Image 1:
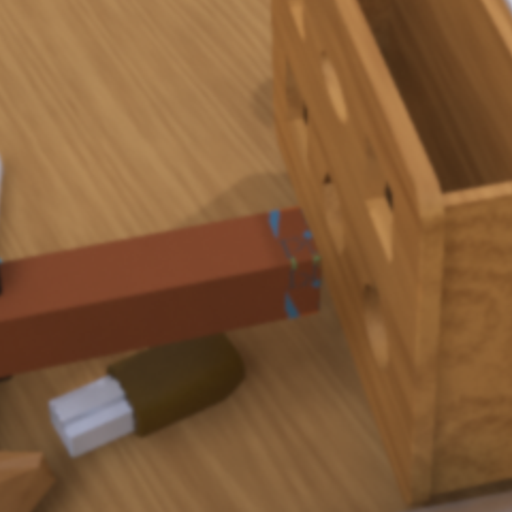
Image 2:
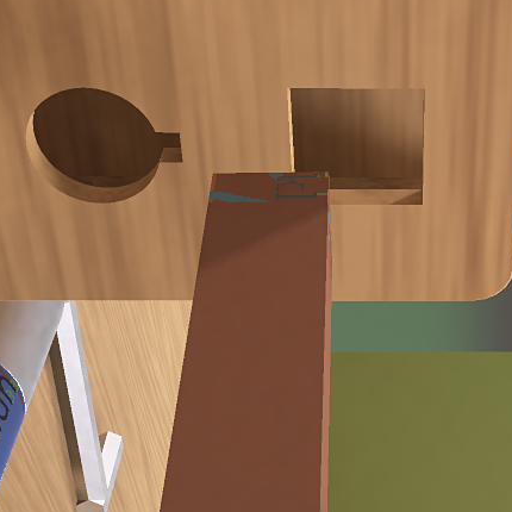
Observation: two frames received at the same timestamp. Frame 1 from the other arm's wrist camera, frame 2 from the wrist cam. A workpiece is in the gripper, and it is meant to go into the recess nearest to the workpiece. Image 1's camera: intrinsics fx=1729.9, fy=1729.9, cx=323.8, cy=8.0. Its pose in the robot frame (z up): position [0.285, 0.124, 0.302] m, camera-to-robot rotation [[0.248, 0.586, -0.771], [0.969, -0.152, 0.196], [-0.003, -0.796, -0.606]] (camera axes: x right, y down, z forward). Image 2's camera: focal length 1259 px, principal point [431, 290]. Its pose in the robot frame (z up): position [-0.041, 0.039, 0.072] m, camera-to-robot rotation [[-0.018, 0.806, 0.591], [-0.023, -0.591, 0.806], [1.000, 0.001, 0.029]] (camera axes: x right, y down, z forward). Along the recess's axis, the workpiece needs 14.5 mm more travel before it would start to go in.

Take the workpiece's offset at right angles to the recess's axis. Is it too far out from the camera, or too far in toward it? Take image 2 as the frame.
Too far out from the camera, 3.7 mm.
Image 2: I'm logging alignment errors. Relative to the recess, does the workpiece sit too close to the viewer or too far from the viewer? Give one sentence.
It sits too far from the viewer.
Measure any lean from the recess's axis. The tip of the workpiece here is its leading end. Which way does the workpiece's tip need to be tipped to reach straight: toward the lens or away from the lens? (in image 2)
Away from the lens, by 2°.
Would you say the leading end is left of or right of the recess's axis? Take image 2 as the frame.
left
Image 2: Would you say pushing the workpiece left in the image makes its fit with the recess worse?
Yes
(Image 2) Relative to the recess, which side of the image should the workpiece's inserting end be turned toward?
Right
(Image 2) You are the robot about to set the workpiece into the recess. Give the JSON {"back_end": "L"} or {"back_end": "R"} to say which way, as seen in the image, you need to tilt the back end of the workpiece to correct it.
{"back_end": "L"}
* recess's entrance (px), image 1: [378, 197]
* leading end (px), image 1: [310, 258]
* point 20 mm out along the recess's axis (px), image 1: [278, 215]
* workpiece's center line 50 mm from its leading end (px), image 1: [57, 308]
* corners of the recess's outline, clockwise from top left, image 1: [366, 130], [392, 195], [390, 265], [365, 200]
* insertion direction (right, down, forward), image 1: [0.97, -0.15, 0.20]
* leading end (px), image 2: [274, 218]
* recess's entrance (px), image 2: [357, 148]
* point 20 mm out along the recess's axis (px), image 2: [353, 225]
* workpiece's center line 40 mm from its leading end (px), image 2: [256, 430]
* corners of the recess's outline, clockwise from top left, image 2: [287, 88], [424, 88], [422, 204], [293, 204]
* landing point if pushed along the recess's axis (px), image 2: [282, 163]
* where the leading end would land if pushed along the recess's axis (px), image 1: [380, 245]
